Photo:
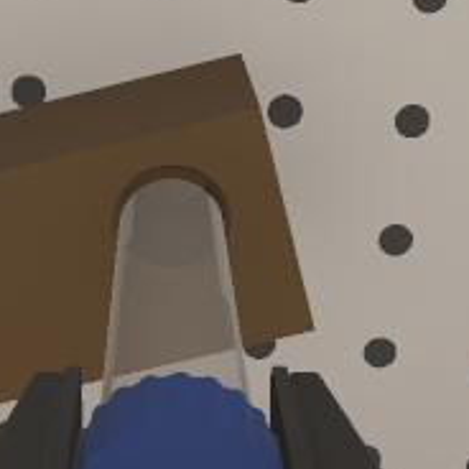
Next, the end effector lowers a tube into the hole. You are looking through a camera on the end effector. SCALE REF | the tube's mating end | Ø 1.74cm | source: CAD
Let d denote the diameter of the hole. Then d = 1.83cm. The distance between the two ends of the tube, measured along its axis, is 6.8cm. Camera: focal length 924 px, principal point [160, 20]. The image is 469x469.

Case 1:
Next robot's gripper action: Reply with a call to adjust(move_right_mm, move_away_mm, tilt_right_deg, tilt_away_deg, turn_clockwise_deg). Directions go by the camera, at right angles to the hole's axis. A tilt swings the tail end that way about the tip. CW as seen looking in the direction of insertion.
adjust(0.1, -0.1, 0, 0, 0)
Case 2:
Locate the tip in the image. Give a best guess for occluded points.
[171, 224]
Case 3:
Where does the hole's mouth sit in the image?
[171, 221]
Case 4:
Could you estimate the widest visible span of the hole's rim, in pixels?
107 px
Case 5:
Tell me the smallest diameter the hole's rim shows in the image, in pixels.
99 px
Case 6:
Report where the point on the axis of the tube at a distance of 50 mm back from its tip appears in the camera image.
[175, 405]
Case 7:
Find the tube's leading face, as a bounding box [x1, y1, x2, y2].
[125, 181, 217, 267]
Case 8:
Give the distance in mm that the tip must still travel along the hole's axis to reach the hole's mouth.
1.4 mm
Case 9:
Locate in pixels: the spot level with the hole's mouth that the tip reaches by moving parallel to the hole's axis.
[171, 221]
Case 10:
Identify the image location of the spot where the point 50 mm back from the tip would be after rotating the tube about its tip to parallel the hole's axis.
[175, 405]
